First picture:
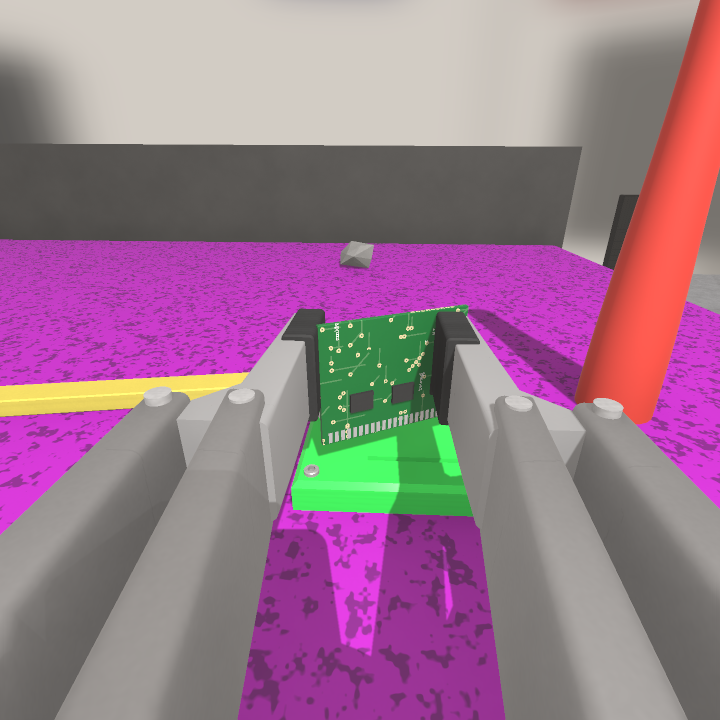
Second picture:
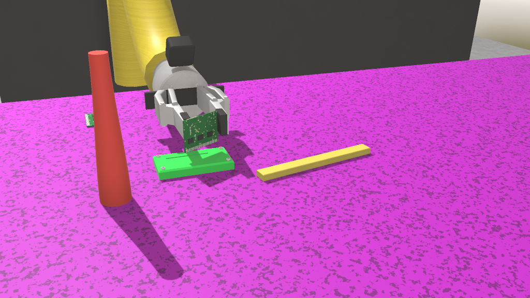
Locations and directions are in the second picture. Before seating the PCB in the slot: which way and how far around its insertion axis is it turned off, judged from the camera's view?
counterclockwise 26°
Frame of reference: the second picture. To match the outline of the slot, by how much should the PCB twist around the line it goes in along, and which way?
Clockwise, 26°.
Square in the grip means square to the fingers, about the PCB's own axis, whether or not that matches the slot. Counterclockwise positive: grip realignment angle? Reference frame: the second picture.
-26°
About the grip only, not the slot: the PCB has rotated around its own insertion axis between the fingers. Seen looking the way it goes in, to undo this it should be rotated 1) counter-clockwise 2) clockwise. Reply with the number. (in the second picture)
2
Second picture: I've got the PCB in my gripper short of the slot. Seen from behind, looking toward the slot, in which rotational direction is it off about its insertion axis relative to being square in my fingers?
Counter-clockwise
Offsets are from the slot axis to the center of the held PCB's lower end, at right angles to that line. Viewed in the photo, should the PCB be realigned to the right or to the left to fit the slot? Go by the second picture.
Left
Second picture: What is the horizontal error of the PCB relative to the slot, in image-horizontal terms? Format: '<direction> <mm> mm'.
right 16.8 mm
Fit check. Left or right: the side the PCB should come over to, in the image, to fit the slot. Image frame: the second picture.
Left
